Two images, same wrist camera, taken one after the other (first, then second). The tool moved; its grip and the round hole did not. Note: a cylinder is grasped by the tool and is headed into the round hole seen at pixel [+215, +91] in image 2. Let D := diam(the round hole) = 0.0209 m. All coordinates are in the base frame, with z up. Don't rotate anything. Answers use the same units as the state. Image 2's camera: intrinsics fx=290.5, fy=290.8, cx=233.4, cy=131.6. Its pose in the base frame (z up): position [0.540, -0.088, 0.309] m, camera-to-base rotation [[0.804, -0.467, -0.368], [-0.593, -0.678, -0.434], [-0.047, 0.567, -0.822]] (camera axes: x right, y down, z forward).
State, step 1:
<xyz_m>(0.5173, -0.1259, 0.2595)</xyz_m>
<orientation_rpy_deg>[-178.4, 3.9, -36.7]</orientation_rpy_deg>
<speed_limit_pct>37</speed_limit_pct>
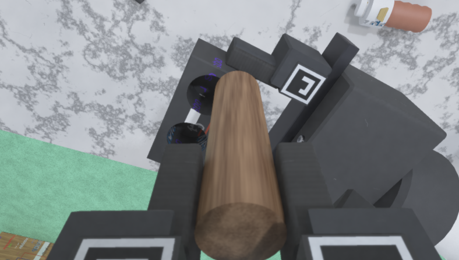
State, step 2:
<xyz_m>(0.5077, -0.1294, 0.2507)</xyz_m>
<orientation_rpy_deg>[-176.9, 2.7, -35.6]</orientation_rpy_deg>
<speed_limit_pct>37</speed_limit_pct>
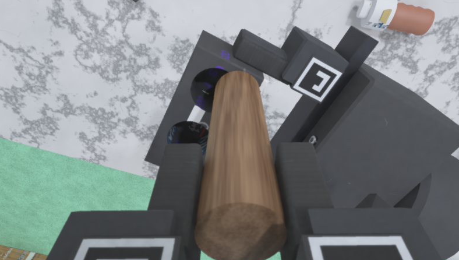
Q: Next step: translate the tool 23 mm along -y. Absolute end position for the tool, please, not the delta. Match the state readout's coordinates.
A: (0.5077, -0.1524, 0.2507)
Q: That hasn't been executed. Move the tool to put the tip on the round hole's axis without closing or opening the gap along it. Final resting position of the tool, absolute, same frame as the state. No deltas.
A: (0.4999, -0.1240, 0.2512)
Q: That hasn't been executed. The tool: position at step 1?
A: (0.5173, -0.1259, 0.2595)
